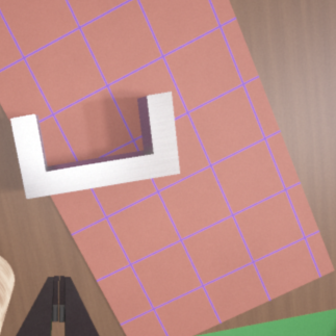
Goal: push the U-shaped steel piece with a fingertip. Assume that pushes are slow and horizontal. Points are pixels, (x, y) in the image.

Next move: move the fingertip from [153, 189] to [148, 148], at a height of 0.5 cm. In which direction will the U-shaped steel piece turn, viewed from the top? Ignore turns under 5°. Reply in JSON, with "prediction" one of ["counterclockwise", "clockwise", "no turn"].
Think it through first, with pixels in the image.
In the image, it goes mostly up.
The center of mass is at [96, 155].
The push's line passes right of the center of mass.
Pushing up, right of the center of mass, turns it counterclockwise.
Answer: {"prediction": "counterclockwise"}
